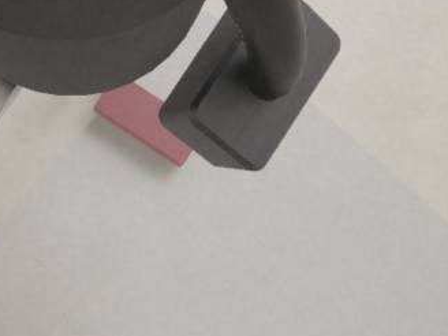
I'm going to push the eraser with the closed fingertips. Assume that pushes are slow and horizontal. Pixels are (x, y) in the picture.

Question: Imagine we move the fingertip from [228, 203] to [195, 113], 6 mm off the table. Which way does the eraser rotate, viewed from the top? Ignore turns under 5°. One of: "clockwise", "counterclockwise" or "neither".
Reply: counterclockwise
